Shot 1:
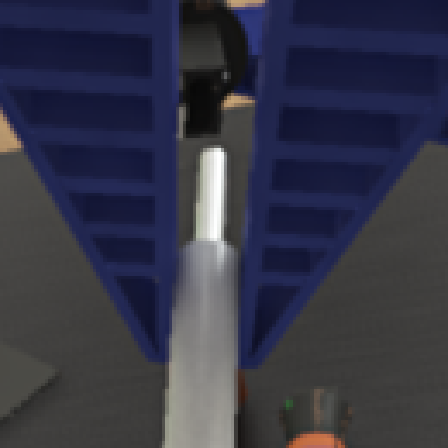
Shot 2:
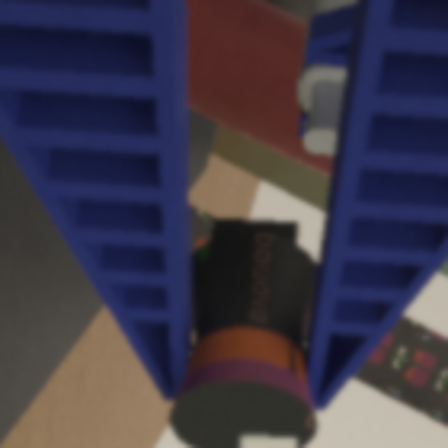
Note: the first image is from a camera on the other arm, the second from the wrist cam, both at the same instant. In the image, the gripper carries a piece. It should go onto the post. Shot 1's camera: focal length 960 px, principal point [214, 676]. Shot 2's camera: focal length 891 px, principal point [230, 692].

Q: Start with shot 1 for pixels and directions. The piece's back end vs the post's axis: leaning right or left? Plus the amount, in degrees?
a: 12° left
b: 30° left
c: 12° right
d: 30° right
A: a
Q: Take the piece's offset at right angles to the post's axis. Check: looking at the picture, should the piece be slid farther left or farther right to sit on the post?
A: Farther right
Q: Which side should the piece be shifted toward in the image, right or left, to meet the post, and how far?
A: Right, 2.7 mm
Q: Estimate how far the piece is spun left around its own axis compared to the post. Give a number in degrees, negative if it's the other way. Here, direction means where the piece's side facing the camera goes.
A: -1
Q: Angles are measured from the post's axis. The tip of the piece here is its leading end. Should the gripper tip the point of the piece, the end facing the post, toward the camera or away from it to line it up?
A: Toward the camera
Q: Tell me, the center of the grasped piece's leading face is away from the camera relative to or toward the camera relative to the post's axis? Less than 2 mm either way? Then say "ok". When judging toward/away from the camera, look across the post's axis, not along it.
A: Away
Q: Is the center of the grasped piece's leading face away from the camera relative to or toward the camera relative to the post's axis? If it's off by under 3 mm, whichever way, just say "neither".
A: Away
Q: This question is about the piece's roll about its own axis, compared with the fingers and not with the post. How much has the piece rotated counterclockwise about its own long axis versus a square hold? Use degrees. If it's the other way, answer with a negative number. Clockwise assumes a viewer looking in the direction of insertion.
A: 1
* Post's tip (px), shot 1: [212, 177]
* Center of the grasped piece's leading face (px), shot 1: [200, 105]
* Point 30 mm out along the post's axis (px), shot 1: [220, 38]
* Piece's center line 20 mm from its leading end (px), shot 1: [182, 18]
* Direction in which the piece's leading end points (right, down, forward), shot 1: [0.17, 0.95, -0.26]
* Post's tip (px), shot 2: [332, 142]
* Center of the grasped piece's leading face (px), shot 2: [255, 237]
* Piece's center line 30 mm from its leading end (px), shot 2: [246, 378]
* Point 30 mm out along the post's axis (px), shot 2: [324, 233]
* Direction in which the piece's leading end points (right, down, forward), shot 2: [0.06, -0.94, 0.34]
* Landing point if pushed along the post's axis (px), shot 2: [269, 152]
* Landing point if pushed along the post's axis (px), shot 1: [193, 232]
